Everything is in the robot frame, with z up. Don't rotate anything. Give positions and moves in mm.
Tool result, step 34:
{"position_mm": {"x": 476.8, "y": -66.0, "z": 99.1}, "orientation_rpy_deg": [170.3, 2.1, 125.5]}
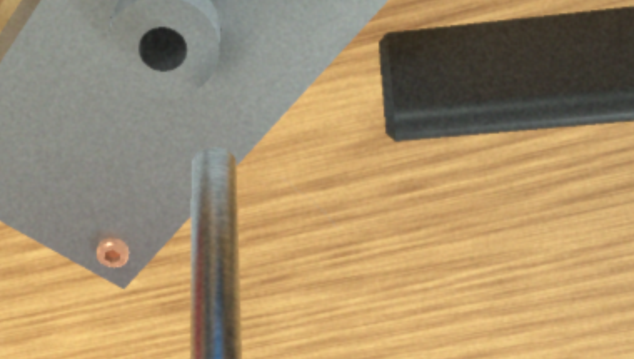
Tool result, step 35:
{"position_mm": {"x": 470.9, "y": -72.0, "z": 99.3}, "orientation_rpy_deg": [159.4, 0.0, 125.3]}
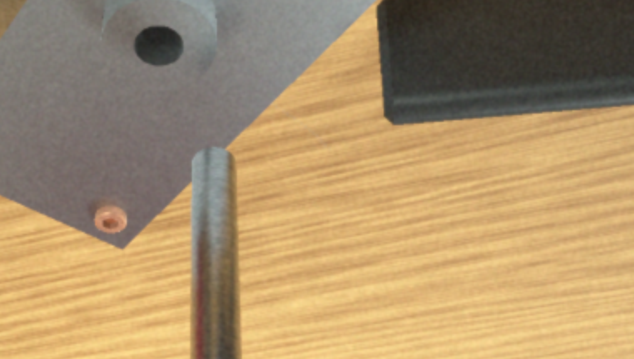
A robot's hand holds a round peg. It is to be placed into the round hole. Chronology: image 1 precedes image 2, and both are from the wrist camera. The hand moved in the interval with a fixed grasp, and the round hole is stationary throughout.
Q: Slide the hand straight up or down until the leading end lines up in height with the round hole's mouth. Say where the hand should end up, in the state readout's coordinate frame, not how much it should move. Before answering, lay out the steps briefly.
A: Now at {"x": 470.9, "y": -72.0, "z": 99.3}
Move by {"x": 0.0, "y": 0.0, "z": -9.7}
x: 470.9 + 0.0 = 470.9
y: -72.0 + 0.0 = -72.0
z: 99.3 - 9.7 = 89.6
Answer: {"x": 470.9, "y": -72.0, "z": 89.6}
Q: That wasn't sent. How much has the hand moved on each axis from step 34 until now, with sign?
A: {"x": -5.9, "y": -6.0, "z": 0.2}
